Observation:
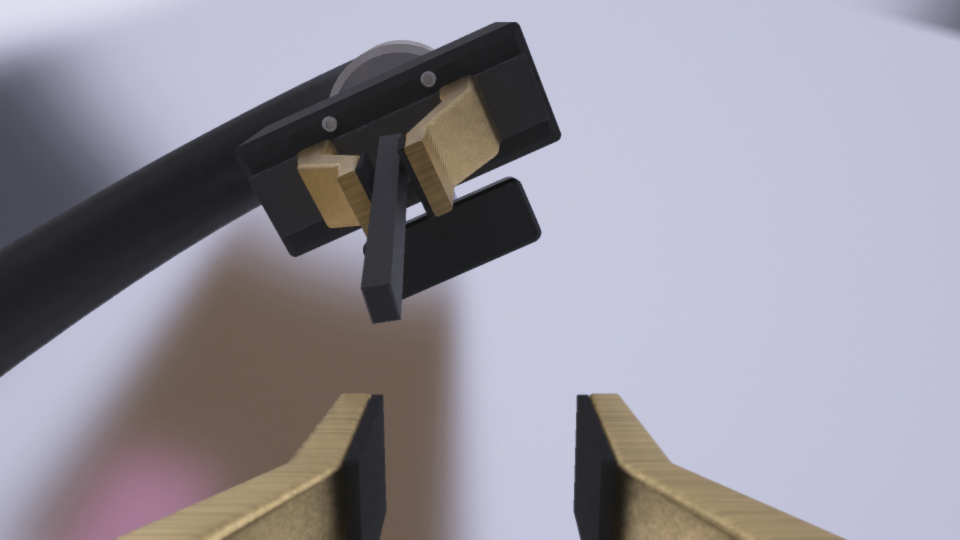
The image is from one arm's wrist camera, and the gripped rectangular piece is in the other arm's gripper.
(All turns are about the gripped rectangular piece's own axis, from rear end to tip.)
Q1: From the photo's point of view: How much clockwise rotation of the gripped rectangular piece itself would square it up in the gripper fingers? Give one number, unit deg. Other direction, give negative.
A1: -12.6
